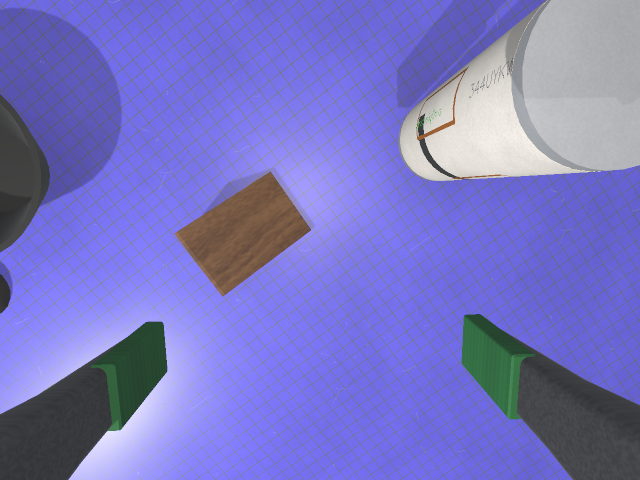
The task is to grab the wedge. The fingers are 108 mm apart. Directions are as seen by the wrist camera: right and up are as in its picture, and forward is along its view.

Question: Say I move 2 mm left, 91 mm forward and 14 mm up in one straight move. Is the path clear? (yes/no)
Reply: no

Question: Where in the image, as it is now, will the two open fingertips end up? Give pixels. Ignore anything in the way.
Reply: [227, 280] and [399, 276]

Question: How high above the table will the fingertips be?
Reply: 19 mm

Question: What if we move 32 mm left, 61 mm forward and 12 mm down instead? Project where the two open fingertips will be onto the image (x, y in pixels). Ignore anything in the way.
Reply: [157, 333] and [357, 329]

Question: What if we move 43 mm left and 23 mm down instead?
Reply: [46, 409] and [344, 400]

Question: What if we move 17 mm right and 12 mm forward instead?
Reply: [222, 337] and [492, 331]
